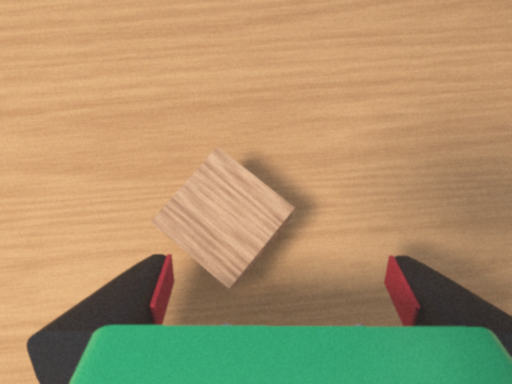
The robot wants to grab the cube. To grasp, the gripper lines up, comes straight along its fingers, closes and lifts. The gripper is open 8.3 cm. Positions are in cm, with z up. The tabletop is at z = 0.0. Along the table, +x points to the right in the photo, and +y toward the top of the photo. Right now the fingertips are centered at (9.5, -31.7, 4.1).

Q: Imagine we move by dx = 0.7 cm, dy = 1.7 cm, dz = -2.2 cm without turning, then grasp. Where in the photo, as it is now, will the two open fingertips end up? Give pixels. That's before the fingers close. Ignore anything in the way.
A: (199, 232) and (382, 233)

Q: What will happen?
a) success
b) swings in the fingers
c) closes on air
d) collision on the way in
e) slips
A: d

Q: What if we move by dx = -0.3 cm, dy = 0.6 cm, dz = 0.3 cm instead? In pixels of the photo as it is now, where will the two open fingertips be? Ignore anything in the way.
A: (164, 251) and (379, 252)

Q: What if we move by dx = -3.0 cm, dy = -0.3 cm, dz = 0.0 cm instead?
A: (94, 276) and (308, 277)

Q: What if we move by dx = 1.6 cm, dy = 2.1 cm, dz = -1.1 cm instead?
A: (219, 219) and (412, 220)

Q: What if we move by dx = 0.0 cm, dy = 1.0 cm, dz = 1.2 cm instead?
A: (168, 237) and (394, 238)

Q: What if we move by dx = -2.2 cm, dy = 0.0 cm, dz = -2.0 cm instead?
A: (132, 270) and (321, 271)

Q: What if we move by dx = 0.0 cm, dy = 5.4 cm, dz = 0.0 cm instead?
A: (180, 138) and (377, 139)
